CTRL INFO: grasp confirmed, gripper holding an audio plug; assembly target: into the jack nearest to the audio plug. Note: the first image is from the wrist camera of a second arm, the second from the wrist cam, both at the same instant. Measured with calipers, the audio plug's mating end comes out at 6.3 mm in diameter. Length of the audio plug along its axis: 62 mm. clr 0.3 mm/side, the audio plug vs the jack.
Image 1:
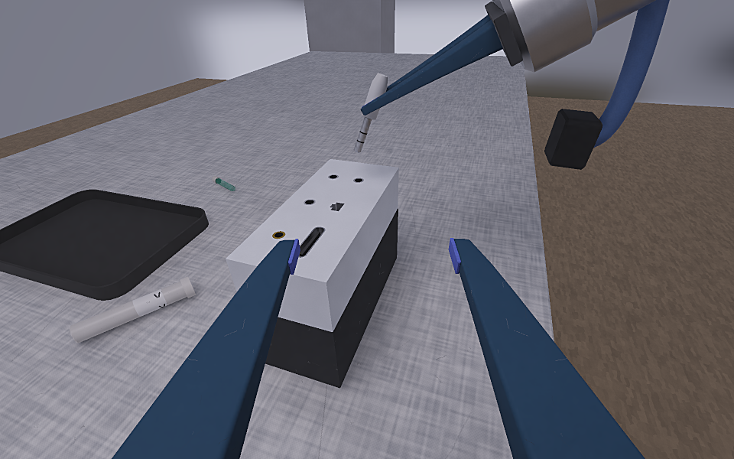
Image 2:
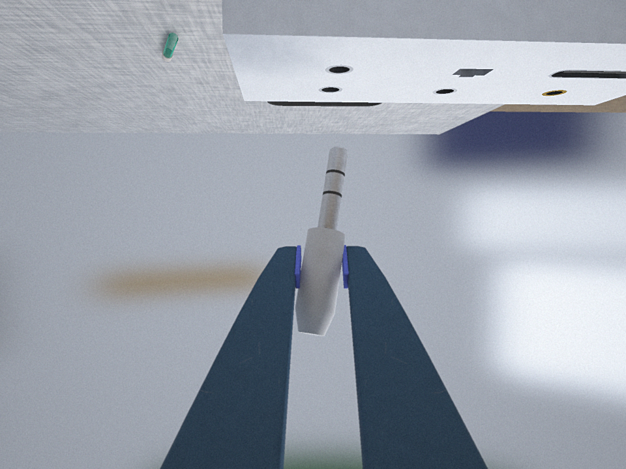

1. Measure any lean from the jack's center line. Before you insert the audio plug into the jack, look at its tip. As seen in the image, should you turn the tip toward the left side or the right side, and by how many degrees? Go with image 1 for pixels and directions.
The right side, 20.6 degrees

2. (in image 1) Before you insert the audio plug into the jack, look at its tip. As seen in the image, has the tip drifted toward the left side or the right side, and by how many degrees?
The left side, 20.6 degrees

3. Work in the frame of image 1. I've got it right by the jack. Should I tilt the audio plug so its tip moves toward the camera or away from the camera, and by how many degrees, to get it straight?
Tip away from the camera, 3.6°
